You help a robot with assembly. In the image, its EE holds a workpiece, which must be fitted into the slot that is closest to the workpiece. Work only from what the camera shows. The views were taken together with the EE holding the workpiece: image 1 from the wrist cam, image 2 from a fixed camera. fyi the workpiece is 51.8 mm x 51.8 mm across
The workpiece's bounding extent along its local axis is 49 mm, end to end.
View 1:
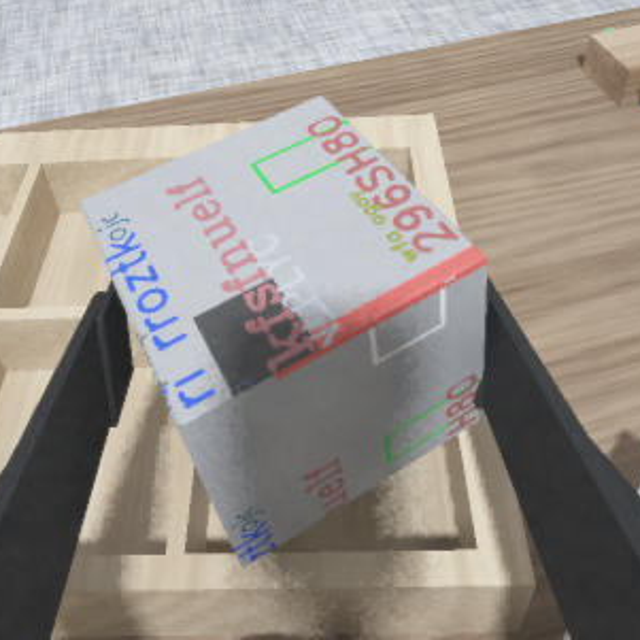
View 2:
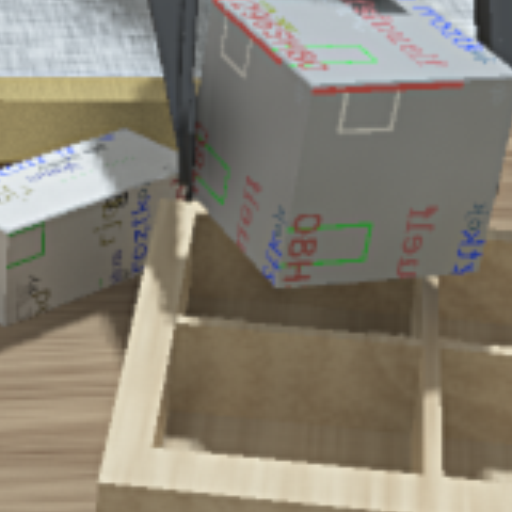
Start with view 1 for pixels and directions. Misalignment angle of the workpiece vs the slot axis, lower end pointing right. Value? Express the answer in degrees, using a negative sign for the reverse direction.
4
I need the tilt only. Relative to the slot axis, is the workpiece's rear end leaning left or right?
Left
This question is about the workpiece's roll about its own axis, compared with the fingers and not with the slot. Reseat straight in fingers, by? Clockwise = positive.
+26°
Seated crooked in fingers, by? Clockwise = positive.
-26°
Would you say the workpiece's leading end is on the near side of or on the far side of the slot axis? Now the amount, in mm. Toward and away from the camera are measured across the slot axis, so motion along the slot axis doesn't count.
Far side, 1 mm
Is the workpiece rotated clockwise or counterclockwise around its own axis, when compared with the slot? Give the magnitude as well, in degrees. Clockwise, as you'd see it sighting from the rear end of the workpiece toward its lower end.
Counterclockwise, 28 deg
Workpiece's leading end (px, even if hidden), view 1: [302, 384]
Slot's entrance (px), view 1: [325, 415]
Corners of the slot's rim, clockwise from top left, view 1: [211, 313], [436, 306], [477, 549], [184, 554]
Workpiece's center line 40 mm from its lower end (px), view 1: [272, 260]
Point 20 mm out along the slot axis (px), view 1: [322, 363]
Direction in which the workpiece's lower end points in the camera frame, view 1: [0.14, 0.76, 0.63]
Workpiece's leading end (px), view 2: [327, 230]
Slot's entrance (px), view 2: [303, 272]
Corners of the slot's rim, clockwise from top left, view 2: [195, 212], [421, 233], [423, 339], [176, 315]
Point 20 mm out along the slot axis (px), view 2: [311, 195]
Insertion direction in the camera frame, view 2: [-0.04, 0.87, 0.49]
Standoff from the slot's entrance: 12 mm
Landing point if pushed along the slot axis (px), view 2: [322, 275]
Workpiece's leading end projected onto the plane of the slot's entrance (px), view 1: [305, 414]
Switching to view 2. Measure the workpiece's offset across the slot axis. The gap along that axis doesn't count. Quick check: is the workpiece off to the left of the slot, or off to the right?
It's off to the right.
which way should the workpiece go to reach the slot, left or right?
left
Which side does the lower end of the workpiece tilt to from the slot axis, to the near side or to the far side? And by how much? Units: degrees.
0 deg
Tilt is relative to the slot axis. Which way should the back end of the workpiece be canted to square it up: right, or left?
It should be canted left.
